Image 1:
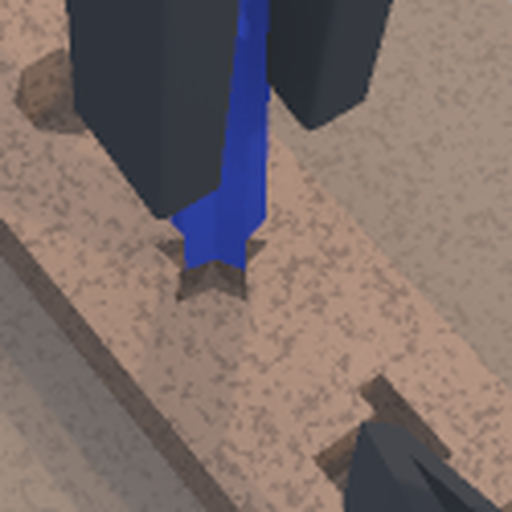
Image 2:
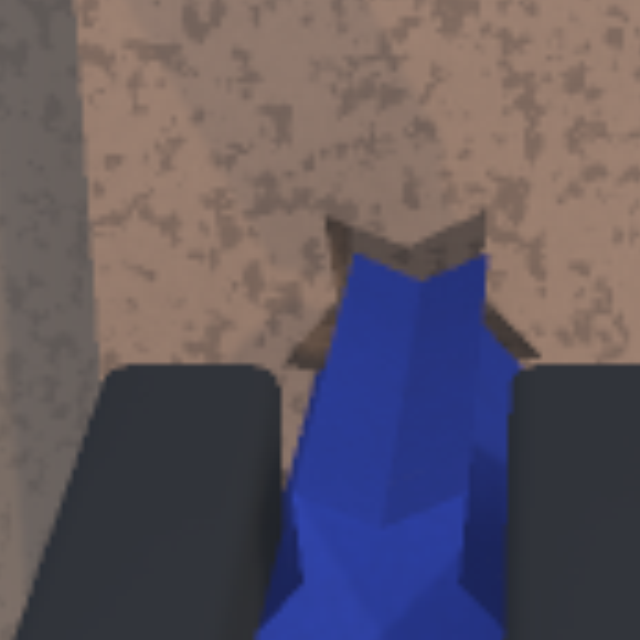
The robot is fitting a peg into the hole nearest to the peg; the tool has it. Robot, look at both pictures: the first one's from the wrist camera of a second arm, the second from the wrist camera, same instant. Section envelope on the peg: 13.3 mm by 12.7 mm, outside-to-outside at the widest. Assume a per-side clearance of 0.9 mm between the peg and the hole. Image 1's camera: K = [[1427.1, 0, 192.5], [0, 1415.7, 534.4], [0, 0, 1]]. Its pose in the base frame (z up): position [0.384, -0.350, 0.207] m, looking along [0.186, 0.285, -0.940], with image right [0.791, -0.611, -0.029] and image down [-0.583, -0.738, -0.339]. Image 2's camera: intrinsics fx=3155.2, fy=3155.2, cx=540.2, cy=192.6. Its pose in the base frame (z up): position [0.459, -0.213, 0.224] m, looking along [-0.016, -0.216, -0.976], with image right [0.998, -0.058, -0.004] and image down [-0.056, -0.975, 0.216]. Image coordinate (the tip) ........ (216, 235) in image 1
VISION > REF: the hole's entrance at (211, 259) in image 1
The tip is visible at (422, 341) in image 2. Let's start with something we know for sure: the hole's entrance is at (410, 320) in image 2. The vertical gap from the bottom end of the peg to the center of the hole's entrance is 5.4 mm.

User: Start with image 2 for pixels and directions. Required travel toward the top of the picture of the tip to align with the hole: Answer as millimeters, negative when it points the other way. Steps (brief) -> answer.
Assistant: Tip at (422, 341), hole at (410, 320)
Gap along the axis ≈ 5.4 mm
Pushed straight in, it lands at (425, 319)
Its miss has a component of 1.0 px toward the top of the picture
Scale that way ≈ 15.16 px/mm
Offset = 1.0 / 15.16 = 0.1 mm
=> -0.1
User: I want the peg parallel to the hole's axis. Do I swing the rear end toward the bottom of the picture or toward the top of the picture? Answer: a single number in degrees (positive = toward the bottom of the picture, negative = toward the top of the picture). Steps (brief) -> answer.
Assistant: Tip at (422, 341)
30 mm back along its center line: (399, 490)
If it were straight, that would be at (399, 490)
The difference has a component of 0.0 px toward the top of the picture
At about 18.08 px/mm, that's 0.0 / 18.08 = 0.0 mm
Its rear end leans asin(0.0 / 30) = 0° that way
=> 0
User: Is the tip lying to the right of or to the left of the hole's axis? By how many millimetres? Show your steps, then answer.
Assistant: Tip at (422, 341), hole at (410, 320)
Gap along the axis ≈ 5.4 mm
Pushed straight in, it lands at (425, 319)
Its miss has a component of 15.7 px to the right
Scale that way ≈ 15.67 px/mm
Offset = 15.7 / 15.67 = 1.0 mm
=> 1.0 mm right
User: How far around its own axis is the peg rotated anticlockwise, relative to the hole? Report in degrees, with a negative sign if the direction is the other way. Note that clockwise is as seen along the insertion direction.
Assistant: -2
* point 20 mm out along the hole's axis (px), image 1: (209, 178)
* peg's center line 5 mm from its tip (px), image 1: (216, 215)
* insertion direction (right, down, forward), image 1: [0.03, 0.34, 0.94]
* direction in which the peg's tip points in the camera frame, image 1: [0.03, 0.34, 0.94]
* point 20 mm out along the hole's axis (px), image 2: (394, 409)
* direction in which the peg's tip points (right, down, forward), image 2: [0.00, -0.22, 0.98]
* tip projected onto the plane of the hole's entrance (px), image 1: (217, 255)
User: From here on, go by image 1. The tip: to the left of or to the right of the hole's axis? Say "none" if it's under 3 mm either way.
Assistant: none
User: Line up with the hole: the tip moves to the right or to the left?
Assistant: left
